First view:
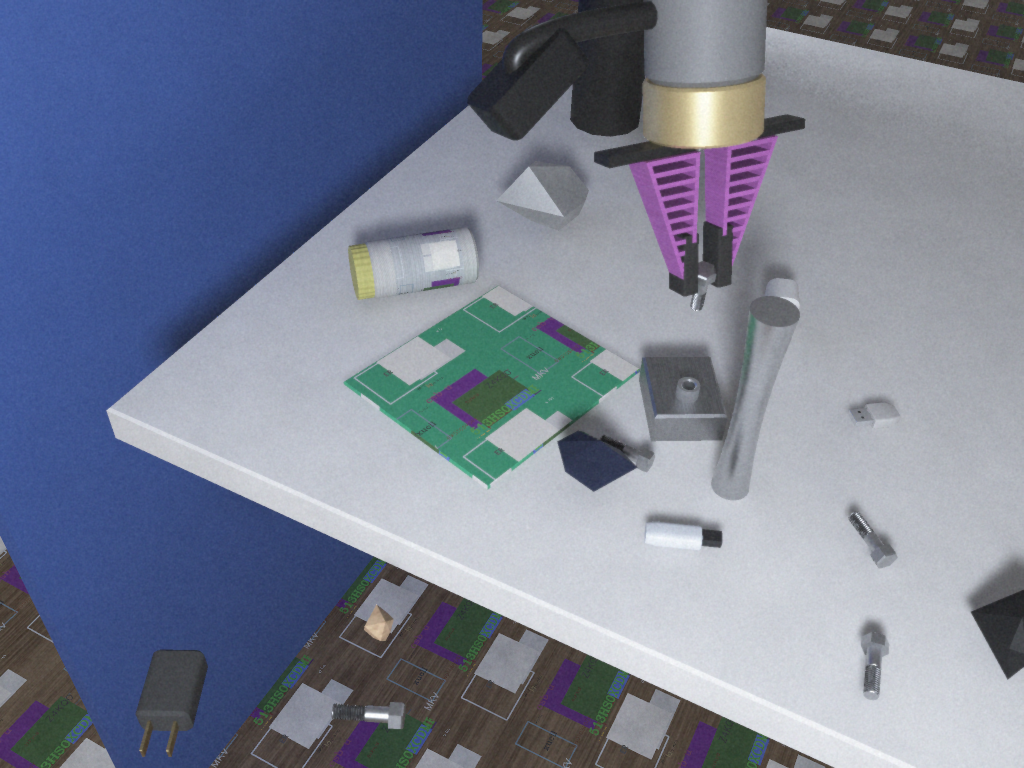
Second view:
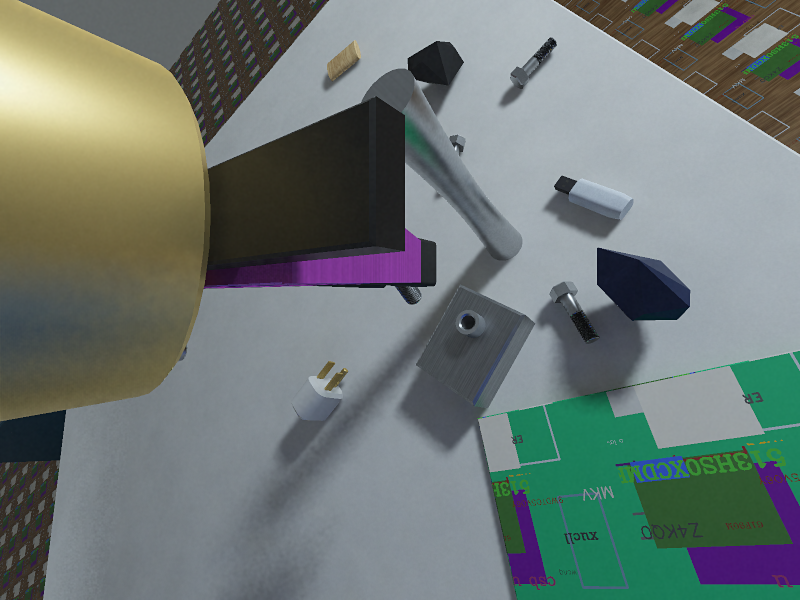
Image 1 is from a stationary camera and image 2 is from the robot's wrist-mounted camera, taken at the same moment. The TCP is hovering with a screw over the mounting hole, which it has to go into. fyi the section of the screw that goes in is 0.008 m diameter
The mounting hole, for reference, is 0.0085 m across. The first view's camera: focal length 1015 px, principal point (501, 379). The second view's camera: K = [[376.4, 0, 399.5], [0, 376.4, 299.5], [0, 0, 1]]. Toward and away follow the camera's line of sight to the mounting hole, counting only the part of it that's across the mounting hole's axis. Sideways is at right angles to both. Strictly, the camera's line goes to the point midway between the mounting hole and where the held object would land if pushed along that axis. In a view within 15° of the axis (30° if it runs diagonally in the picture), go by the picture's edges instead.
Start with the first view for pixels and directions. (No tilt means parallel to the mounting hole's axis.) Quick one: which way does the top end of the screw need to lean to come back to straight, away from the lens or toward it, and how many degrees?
Away from the lens, 16°
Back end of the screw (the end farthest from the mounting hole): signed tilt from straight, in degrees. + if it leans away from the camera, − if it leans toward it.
-16°
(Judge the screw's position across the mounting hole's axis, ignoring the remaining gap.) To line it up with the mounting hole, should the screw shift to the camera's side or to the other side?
the camera's side
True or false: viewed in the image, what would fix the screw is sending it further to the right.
True
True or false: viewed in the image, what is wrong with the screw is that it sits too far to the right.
False
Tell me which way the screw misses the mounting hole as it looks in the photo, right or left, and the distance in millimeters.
Left, 4.5 millimeters
